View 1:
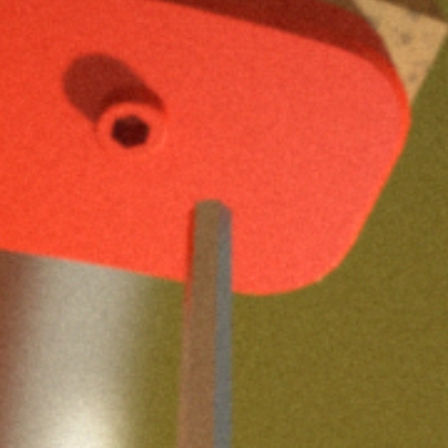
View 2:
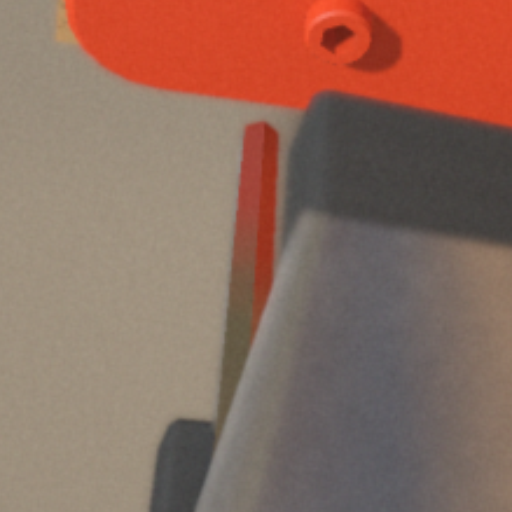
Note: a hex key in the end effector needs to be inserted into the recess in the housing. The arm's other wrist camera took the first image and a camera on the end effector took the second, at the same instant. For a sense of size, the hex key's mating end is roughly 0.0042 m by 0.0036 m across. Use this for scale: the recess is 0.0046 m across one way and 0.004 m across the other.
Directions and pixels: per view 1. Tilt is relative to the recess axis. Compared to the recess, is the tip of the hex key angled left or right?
Right.
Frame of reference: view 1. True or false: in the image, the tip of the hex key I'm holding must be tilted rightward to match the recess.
False
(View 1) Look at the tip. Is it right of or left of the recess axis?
right
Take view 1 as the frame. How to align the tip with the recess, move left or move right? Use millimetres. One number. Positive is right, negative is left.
-8.2
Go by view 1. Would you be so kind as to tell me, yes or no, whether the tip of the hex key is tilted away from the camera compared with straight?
No
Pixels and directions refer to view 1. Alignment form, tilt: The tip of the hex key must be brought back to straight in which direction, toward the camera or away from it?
The tip must be brought back 10° away from the camera.
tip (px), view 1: (210, 211)
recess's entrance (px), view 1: (130, 131)
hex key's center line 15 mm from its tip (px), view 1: (206, 342)
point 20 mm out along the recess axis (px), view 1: (118, 246)
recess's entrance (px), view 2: (339, 40)
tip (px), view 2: (259, 135)
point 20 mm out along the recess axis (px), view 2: (339, 162)
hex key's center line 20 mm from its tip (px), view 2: (250, 259)
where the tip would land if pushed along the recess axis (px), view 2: (267, 45)
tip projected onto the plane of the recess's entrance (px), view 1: (208, 128)
